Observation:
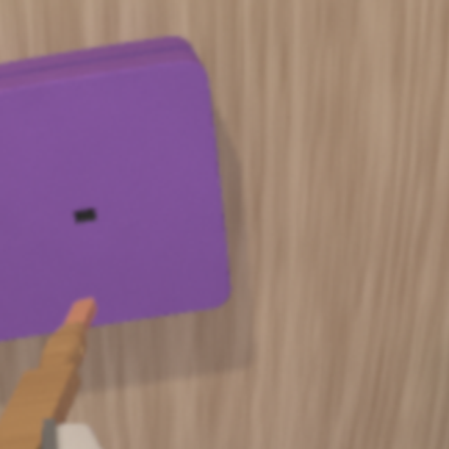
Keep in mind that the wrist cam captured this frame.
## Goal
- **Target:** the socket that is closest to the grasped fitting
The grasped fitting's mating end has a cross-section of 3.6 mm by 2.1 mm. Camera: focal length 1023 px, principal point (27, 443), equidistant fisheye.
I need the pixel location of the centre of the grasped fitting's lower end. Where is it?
(88, 301)
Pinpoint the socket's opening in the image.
(85, 215)
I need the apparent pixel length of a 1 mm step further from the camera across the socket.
4.6
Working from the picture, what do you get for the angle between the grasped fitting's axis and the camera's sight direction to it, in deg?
30°
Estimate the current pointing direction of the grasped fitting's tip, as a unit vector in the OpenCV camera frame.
[0.26, -0.56, 0.78]
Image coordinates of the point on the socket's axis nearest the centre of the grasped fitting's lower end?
(93, 283)
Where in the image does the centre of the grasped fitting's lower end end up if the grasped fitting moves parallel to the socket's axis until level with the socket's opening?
(81, 231)
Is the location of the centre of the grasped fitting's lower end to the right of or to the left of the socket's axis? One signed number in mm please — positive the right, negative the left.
-1.2
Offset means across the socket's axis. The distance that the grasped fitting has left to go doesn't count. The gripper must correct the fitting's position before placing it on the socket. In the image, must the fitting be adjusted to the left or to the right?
To the right
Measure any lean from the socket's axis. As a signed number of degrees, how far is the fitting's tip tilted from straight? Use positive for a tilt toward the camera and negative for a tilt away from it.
-4°
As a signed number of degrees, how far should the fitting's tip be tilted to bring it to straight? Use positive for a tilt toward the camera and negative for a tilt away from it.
+4°
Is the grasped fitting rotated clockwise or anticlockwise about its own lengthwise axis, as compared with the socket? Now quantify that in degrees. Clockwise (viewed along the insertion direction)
Can't tell exactly from this view: somewhere between 13° clockwise and 27° anticlockwise. I'd look again from closer, or from another side.
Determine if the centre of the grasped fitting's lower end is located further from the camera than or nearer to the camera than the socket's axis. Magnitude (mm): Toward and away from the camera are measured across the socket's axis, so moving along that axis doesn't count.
Further, 3.4 mm
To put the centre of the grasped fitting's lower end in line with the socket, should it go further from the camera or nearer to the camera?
Nearer
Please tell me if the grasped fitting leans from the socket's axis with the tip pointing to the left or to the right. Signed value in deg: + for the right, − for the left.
15
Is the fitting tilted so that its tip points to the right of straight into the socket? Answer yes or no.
yes
